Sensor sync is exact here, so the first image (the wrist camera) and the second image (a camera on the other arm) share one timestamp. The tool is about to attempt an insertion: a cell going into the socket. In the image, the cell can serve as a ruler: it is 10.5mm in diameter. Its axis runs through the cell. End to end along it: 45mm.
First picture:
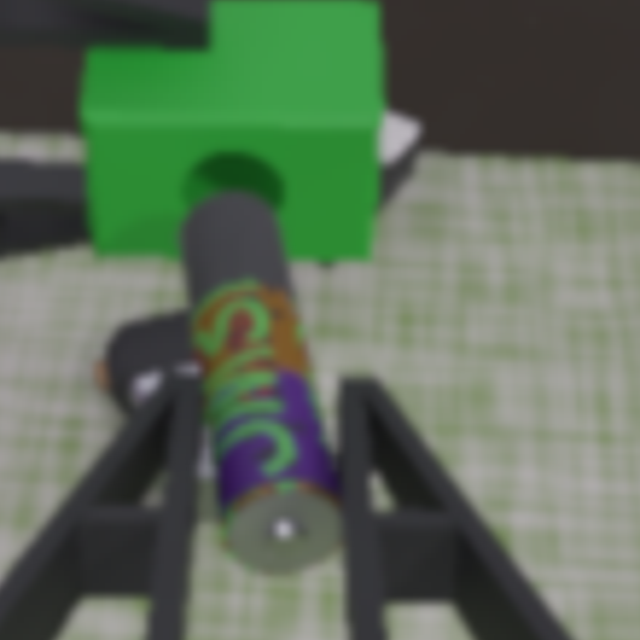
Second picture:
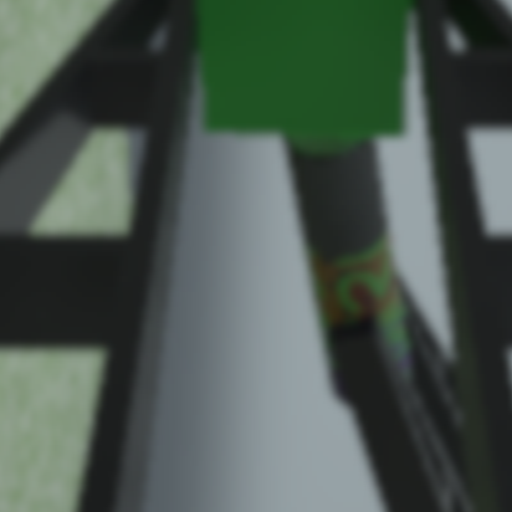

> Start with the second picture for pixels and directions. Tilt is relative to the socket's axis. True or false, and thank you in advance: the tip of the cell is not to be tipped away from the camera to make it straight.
False
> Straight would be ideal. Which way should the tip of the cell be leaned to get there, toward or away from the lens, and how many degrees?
Away from the lens, 7.4°
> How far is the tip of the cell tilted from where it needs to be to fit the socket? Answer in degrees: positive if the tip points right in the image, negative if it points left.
-7.6°
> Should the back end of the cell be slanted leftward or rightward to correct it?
It should be slanted leftward.
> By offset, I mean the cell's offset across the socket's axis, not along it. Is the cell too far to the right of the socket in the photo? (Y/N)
Y
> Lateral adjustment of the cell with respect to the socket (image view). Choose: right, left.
Left
